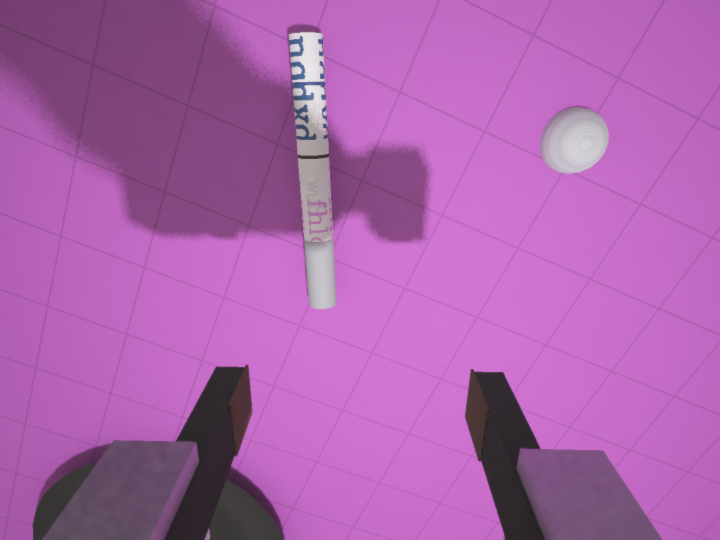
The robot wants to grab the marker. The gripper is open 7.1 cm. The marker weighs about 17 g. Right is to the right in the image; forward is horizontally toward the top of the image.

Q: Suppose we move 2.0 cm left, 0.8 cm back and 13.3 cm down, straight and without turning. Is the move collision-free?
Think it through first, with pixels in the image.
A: Path of the gripper's tip: (359, 390) to (329, 266)
Height above the table: 12.4 cm to -1.0 cm
After 12.6 cm, a finger hits the table at (392, 257).
Answer: No
